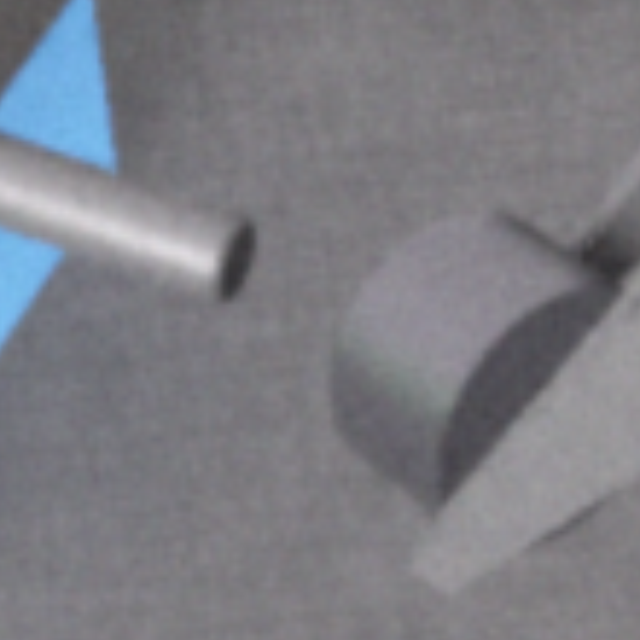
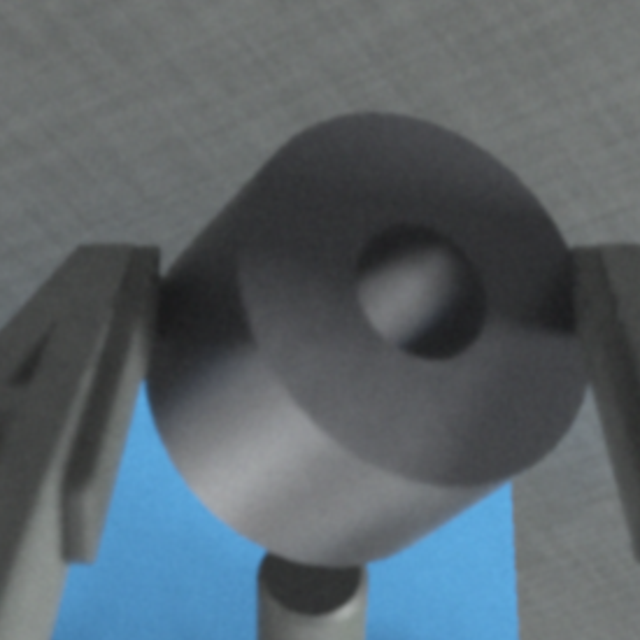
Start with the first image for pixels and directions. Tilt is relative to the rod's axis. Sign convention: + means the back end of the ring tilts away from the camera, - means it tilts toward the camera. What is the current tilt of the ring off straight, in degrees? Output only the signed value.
-26
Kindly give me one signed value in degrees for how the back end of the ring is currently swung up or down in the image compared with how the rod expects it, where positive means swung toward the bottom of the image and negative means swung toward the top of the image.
+12°
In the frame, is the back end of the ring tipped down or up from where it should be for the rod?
down
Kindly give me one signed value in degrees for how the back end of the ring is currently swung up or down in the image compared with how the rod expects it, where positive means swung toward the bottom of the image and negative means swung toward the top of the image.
+12°
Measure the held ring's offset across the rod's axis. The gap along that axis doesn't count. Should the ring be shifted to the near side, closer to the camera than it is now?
Yes
